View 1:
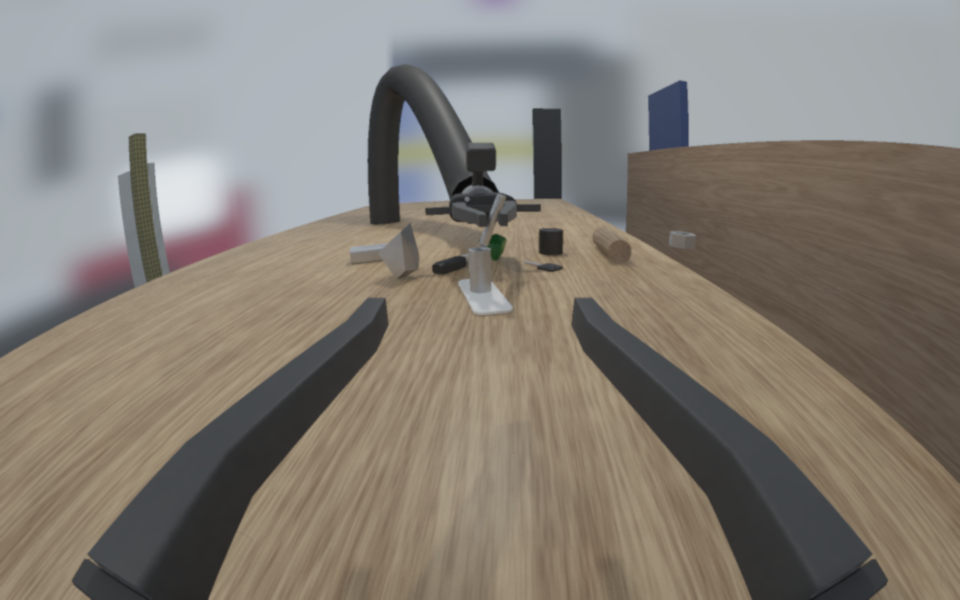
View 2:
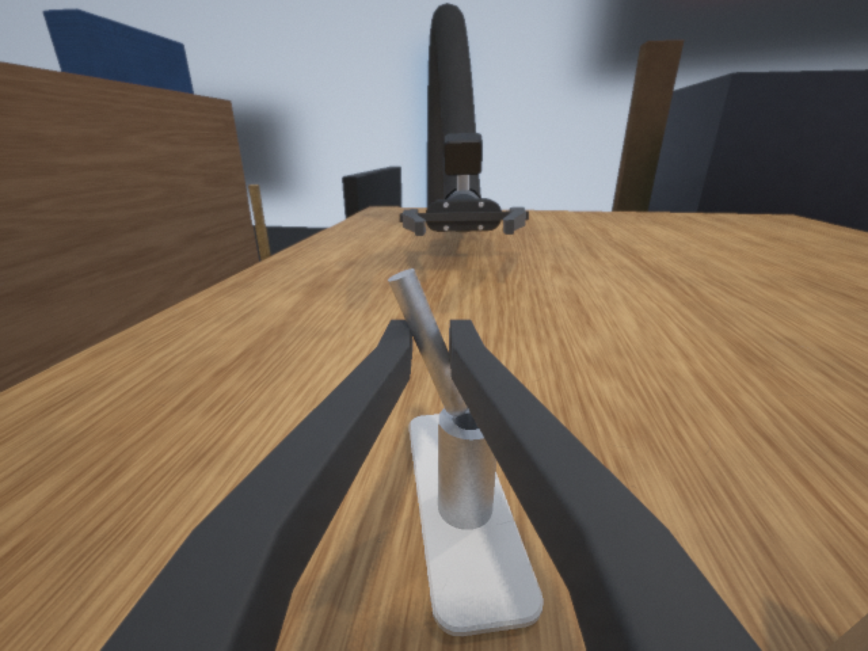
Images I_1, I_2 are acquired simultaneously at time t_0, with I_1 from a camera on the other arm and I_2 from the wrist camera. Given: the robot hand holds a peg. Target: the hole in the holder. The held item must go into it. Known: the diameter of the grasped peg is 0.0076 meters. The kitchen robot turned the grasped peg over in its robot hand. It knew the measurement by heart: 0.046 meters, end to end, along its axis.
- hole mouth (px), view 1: (479, 249)
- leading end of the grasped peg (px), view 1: (482, 246)
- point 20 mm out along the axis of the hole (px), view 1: (478, 225)
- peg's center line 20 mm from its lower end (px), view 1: (490, 224)
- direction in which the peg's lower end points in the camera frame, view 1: [-0.34, 0.88, 0.33]
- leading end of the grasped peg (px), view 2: (460, 413)
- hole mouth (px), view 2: (469, 419)
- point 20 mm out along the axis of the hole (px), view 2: (471, 361)
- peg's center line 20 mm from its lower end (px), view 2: (436, 357)
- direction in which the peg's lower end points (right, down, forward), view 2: [0.37, 0.87, 0.33]
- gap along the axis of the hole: 2.3 mm
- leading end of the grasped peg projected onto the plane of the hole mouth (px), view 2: (460, 419)
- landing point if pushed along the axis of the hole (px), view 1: (482, 249)

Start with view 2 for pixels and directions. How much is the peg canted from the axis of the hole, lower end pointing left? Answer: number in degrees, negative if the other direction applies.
-21.8

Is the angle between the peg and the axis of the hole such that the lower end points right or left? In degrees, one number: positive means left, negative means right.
-21.8

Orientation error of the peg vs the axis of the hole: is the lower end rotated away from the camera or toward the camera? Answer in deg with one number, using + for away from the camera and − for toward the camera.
-0.8

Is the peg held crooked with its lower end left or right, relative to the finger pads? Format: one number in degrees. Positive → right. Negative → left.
21.6

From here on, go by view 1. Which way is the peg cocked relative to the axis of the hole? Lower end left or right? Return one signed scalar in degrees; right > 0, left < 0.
-21.7

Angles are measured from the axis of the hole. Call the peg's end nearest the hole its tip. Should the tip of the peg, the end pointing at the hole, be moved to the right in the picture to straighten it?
Yes
